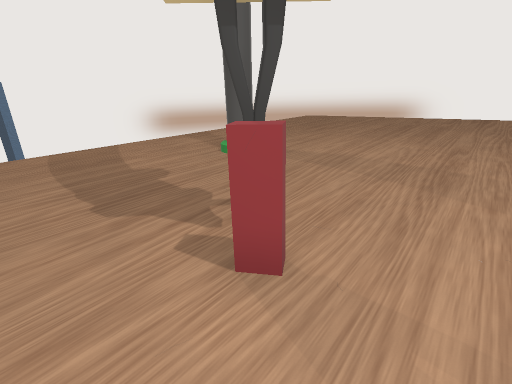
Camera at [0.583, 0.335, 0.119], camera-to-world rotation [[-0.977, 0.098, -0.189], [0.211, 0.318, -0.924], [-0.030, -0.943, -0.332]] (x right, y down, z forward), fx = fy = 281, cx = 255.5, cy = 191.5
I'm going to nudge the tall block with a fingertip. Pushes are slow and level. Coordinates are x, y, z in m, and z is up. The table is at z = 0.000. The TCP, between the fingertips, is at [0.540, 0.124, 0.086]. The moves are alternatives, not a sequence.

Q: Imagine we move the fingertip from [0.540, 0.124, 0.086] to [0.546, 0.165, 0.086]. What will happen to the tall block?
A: It starts to tip over.

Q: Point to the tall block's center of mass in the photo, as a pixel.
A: [259, 200]

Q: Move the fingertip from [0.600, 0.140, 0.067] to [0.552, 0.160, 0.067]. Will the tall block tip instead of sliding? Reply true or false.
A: true
